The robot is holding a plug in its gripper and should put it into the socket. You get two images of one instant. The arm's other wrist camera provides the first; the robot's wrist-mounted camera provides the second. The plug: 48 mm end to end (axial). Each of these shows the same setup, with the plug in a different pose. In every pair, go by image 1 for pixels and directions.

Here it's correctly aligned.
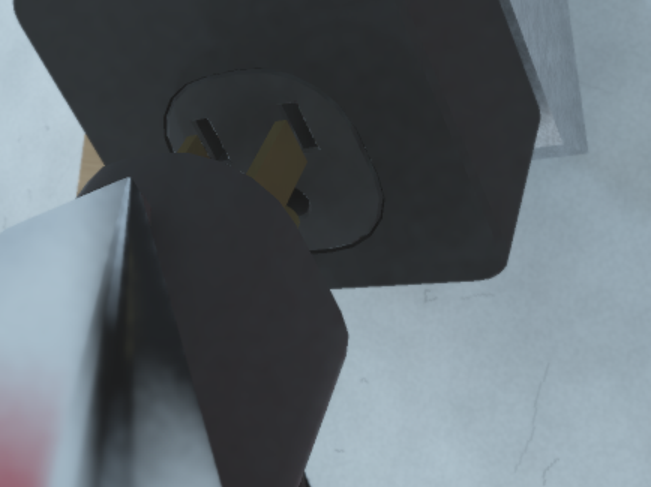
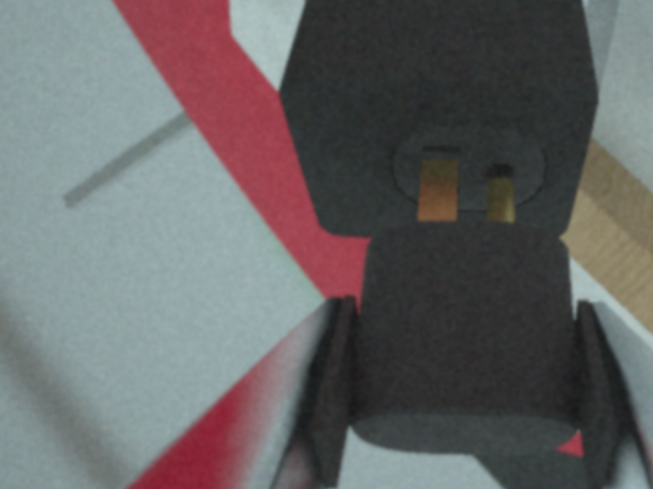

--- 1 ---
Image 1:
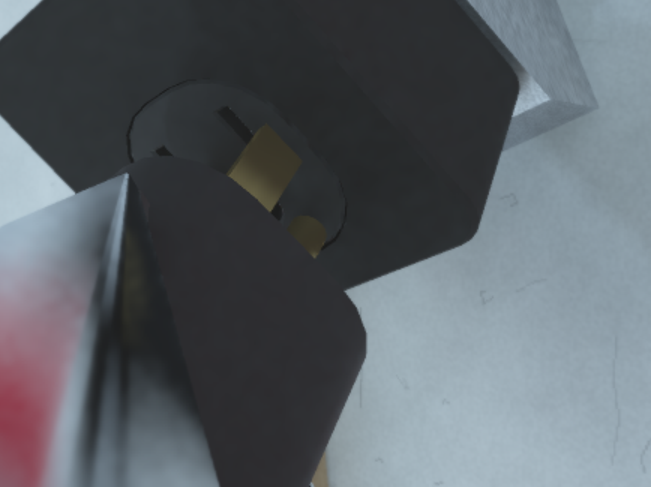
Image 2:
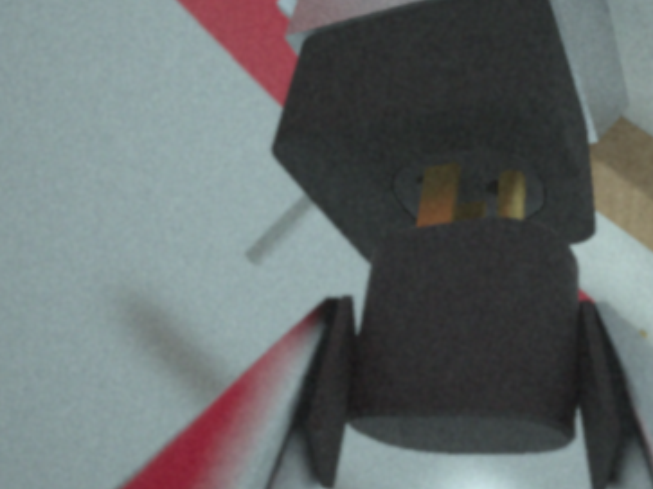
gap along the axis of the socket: 1.2 mm
